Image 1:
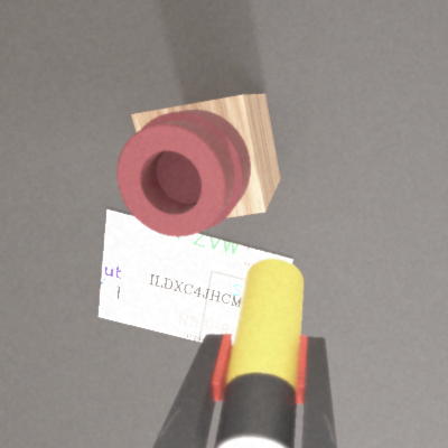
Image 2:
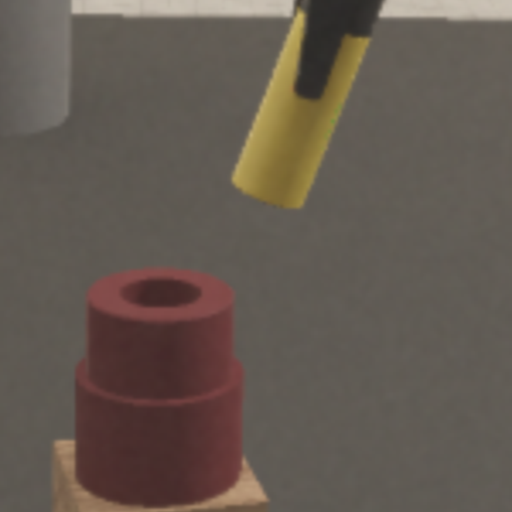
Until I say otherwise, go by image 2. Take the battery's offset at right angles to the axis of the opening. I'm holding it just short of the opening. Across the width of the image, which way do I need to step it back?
To the left.
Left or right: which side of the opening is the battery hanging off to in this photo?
right
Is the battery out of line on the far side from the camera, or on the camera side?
On the far side from the camera, 26.8 mm.
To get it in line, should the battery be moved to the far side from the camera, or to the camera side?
To the camera side, 26.8 mm.
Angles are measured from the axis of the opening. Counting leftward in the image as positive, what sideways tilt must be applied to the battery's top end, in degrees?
19.5°
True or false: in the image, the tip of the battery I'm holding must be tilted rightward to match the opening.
True
